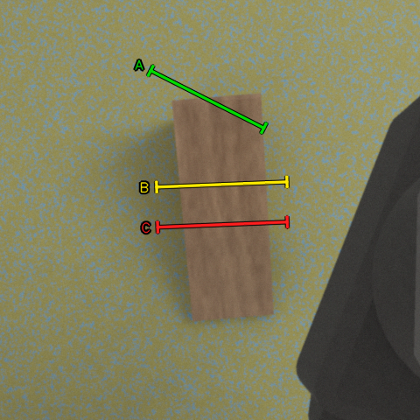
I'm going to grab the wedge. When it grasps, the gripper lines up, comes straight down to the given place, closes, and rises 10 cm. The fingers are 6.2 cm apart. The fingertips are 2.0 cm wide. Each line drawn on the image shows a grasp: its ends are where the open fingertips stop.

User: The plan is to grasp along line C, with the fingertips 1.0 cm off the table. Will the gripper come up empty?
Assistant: No
